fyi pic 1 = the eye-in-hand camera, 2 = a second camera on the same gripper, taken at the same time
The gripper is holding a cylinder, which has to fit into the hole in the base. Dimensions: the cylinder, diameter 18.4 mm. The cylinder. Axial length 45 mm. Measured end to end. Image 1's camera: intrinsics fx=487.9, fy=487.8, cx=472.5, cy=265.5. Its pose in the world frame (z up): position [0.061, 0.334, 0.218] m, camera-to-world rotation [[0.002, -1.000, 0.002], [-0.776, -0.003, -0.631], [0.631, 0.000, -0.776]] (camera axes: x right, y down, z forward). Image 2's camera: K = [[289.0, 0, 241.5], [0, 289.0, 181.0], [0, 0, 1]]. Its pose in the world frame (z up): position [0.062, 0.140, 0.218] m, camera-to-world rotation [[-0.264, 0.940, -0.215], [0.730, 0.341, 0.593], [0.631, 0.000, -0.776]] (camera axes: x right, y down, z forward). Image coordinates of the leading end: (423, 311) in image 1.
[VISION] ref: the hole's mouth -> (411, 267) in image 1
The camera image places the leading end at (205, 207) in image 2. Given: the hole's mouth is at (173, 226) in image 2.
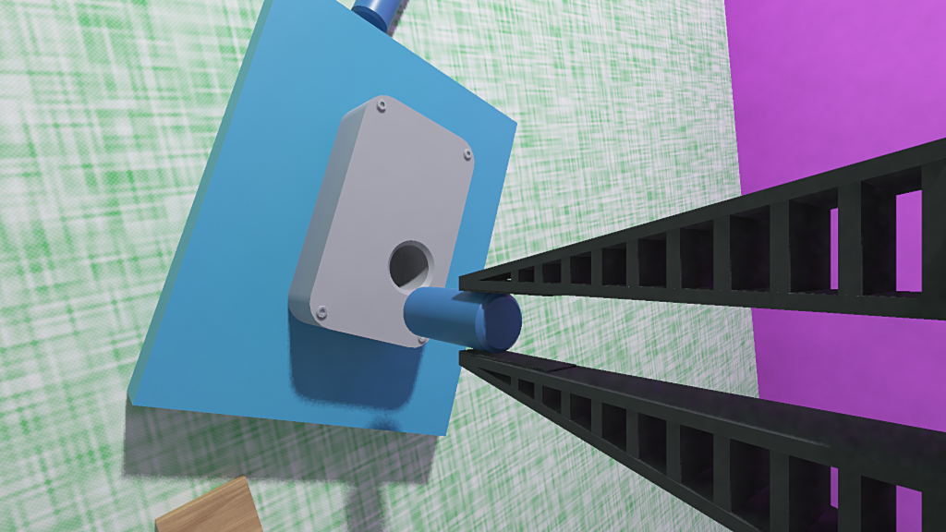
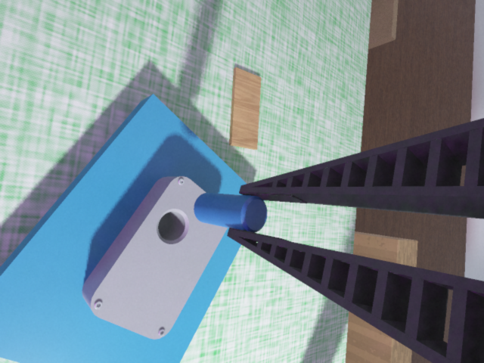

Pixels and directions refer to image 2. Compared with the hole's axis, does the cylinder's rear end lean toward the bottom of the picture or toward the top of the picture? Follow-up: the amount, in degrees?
0.1° down
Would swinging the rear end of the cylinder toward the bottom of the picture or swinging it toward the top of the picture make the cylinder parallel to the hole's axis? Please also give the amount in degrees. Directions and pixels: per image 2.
0.1° up
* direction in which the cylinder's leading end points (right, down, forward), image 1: [-0.60, 0.00, 0.80]
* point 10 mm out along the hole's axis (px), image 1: (425, 267)
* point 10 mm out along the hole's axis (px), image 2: (180, 228)
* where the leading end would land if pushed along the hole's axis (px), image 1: (396, 307)
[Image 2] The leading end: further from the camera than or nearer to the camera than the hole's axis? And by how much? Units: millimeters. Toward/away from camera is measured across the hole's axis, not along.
8.6 mm further
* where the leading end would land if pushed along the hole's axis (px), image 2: (190, 205)
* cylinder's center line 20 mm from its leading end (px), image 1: (453, 315)
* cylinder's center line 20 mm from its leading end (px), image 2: (225, 210)
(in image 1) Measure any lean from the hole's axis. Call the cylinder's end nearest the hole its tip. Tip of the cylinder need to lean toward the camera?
Yes
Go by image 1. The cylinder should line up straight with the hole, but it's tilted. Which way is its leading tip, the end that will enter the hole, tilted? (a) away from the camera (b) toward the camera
a
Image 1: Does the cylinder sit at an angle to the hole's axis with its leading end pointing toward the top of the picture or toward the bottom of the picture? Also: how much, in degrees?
0.3° up
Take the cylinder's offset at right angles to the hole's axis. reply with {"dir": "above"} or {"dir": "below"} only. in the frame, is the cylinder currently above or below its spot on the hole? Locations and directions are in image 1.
{"dir": "below"}
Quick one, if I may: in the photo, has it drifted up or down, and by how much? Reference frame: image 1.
Down, 16.5 mm
